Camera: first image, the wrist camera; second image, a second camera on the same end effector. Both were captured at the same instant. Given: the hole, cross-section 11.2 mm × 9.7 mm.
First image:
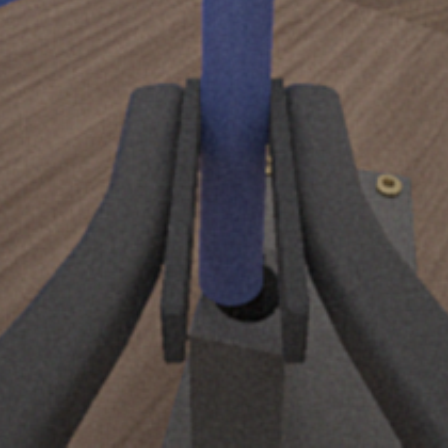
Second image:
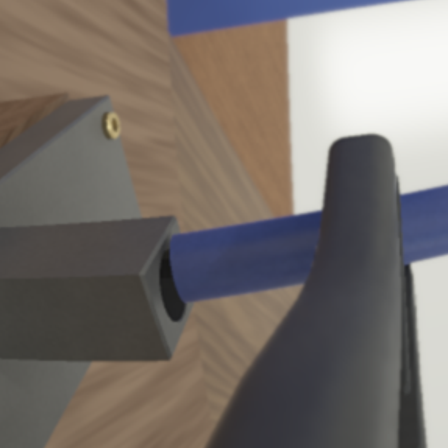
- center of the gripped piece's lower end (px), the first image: (230, 278)
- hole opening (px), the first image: (247, 289)
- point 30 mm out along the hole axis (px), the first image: (251, 115)
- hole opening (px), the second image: (174, 285)
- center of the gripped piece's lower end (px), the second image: (180, 268)
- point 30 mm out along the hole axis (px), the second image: (405, 262)
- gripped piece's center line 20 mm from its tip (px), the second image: (334, 242)
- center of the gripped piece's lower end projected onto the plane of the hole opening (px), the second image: (168, 269)
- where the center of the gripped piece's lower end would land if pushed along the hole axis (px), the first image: (230, 287)
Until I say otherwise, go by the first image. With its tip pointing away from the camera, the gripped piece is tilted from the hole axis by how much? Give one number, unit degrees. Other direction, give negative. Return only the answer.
-8
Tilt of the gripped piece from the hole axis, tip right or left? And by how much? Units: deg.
1° left
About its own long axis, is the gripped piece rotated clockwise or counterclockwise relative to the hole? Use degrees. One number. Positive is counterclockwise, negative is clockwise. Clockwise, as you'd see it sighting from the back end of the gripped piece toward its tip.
11
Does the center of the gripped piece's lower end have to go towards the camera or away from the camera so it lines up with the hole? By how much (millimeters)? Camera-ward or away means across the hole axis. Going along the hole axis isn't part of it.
0.4 mm towards
